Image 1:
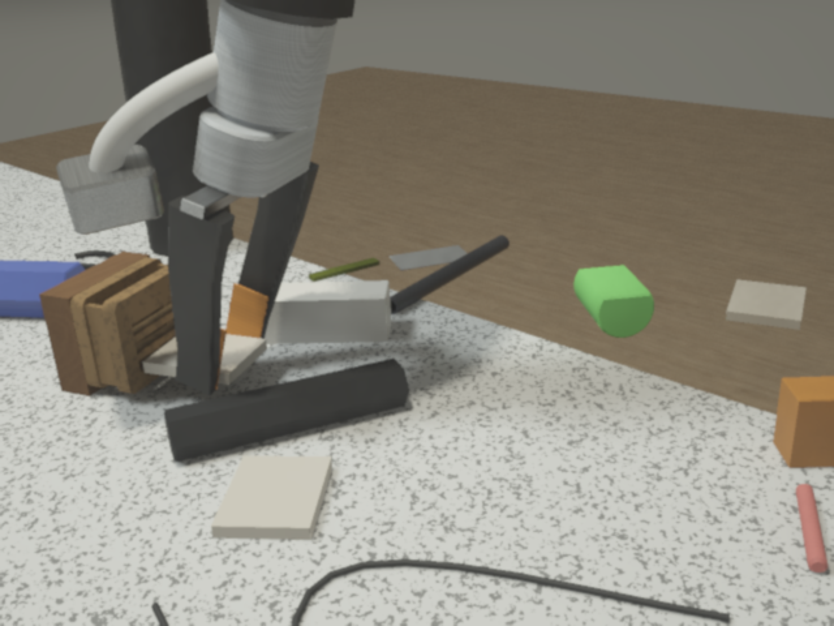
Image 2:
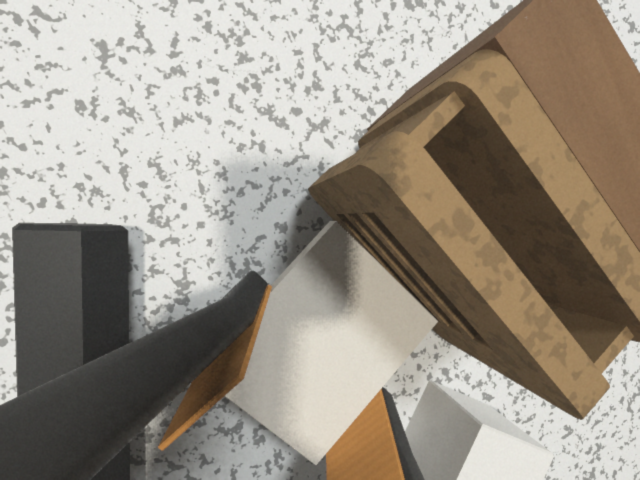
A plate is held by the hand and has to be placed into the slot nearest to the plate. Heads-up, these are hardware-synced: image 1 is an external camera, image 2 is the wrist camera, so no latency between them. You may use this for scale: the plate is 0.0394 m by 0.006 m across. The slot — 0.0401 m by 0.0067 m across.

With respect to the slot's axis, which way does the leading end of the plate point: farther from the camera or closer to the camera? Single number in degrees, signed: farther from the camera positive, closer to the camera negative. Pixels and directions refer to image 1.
-3
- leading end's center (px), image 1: (165, 350)
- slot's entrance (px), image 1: (164, 349)
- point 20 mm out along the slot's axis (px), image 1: (195, 354)
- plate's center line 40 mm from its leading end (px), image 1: (232, 359)
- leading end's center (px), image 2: (385, 271)
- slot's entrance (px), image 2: (389, 269)
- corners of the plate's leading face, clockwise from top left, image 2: (330, 220), (336, 220), (438, 321), (426, 315)
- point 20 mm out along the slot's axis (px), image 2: (336, 322)
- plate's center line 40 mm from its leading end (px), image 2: (282, 387)
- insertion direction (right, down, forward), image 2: [0.71, -0.70, 0.10]
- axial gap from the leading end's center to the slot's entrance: 1.3 mm
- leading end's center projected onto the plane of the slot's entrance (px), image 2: (388, 268)
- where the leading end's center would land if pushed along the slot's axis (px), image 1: (163, 349)
